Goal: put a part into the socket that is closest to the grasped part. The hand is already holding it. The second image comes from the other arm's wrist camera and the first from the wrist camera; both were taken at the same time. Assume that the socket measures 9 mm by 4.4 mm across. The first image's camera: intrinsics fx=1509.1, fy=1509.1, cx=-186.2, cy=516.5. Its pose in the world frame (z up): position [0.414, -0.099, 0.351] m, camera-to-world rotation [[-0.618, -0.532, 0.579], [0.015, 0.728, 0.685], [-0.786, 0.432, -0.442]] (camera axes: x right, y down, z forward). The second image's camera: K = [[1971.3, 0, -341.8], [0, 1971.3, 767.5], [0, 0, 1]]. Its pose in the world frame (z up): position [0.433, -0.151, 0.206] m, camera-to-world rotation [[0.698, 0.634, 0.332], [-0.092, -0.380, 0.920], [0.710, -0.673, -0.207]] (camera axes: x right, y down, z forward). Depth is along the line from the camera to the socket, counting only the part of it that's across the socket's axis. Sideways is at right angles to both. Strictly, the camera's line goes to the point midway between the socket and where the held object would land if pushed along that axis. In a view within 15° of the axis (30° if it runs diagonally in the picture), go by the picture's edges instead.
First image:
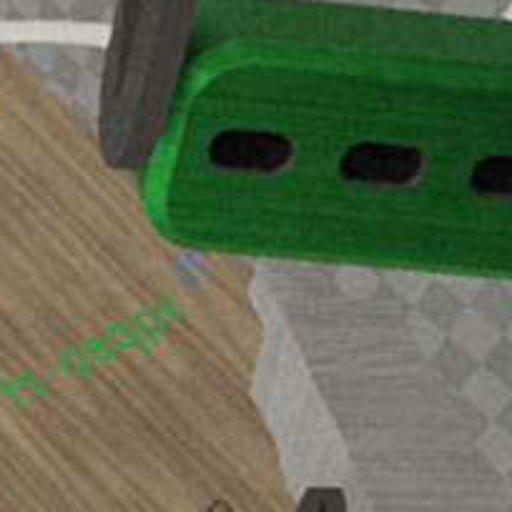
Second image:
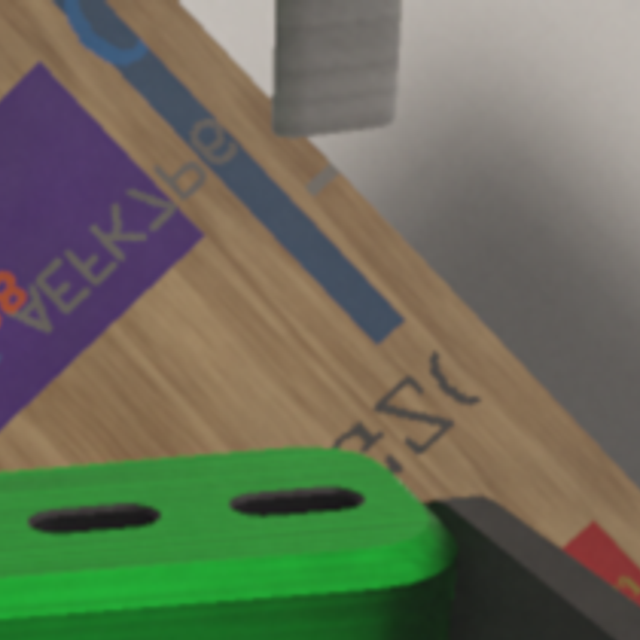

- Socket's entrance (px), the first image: [251, 152]
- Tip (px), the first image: [290, 283]
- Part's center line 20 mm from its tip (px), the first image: [348, 400]
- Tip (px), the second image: [332, 128]
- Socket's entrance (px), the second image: [296, 501]
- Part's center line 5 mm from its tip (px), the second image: [336, 51]
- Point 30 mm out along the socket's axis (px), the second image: [322, 77]
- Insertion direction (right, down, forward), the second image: [0.10, 0.88, 0.47]
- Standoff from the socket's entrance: 26 mm
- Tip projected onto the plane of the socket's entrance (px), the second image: [309, 490]
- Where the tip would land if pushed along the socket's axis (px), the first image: [233, 167]
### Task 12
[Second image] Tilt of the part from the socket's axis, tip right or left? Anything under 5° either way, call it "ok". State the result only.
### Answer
ok
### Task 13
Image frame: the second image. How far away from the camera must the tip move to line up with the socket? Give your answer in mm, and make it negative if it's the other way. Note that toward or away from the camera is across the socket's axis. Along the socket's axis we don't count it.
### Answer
-2
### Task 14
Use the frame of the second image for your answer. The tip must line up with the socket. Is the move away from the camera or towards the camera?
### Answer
Towards
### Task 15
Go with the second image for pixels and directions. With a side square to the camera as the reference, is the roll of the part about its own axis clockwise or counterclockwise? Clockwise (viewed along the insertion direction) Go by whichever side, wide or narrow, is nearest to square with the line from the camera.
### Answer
Counterclockwise
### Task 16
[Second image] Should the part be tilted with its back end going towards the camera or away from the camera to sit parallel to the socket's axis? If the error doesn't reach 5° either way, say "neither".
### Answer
neither
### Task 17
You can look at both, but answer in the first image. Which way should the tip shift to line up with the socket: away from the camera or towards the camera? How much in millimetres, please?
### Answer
1 mm towards
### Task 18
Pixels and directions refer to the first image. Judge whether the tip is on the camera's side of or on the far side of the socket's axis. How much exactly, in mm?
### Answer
1 mm to the far side
